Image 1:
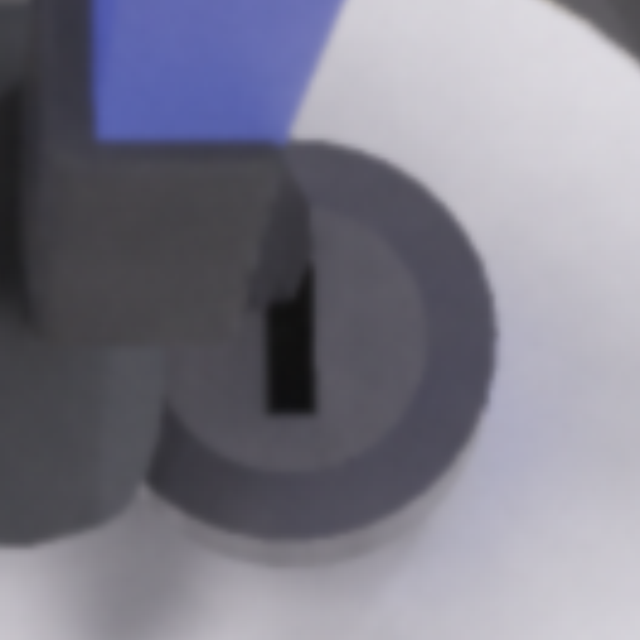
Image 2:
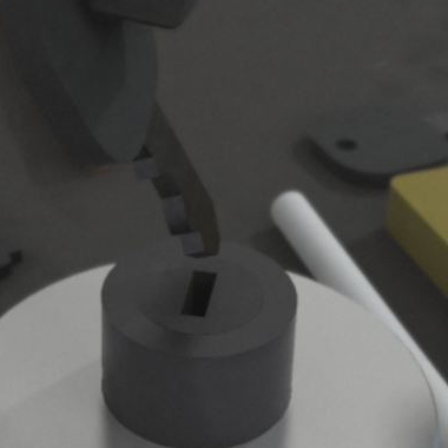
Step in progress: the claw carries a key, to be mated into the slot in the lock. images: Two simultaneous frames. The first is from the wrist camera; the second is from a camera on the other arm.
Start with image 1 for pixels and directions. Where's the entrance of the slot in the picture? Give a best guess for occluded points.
(289,338)

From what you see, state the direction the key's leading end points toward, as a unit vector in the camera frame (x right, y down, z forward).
[0.48, -0.13, 0.87]

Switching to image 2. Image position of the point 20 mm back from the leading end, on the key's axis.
(132,114)

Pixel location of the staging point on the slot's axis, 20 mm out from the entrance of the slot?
(204,127)

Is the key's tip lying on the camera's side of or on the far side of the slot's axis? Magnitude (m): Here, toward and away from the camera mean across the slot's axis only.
0.0051 m to the far side

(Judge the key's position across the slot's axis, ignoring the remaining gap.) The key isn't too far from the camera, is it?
Yes, it is.

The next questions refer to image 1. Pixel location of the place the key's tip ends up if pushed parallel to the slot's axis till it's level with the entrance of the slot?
(289,238)

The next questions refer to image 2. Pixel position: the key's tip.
(209,248)

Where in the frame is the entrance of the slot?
(199,293)

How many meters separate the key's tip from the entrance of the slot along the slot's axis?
0.0022 m

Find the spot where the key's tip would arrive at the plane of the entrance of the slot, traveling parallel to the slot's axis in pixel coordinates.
(208,265)

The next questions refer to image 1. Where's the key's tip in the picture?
(289,229)

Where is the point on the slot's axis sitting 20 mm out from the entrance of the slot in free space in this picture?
(282,264)

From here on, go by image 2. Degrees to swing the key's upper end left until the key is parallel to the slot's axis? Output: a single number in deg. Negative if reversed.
-23.9

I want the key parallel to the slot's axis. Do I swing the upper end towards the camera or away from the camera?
Away

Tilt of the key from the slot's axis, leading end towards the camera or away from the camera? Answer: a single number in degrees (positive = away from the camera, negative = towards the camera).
10.6

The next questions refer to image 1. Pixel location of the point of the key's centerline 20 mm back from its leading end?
(118,256)

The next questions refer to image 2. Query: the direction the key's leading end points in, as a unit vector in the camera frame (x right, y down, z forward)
[0.40, 0.75, 0.53]
